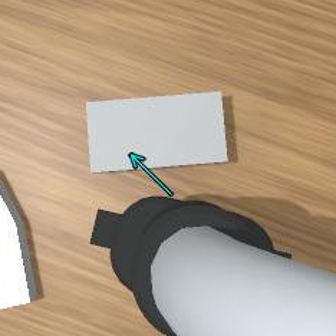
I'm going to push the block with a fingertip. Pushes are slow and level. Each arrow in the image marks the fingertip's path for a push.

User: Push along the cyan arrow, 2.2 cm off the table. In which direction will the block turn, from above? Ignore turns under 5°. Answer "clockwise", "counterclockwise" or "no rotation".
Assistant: clockwise
